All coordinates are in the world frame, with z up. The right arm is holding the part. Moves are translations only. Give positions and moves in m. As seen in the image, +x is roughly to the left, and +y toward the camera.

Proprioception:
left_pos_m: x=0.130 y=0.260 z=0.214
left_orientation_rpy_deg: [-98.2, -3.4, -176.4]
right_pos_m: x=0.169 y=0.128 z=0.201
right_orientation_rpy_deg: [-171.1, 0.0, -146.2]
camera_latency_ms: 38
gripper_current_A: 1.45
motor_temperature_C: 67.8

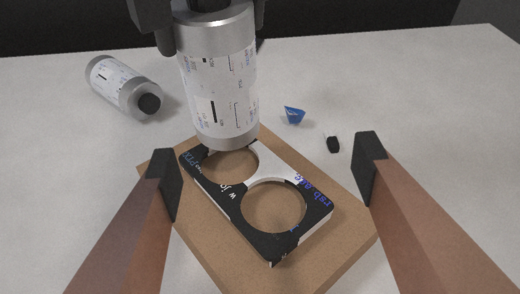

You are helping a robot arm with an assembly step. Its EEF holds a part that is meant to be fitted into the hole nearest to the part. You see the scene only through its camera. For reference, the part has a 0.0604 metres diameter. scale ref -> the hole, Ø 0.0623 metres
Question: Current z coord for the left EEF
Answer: 0.214

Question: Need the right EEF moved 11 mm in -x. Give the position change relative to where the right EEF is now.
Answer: x=-0.011 y=0.000 z=0.000
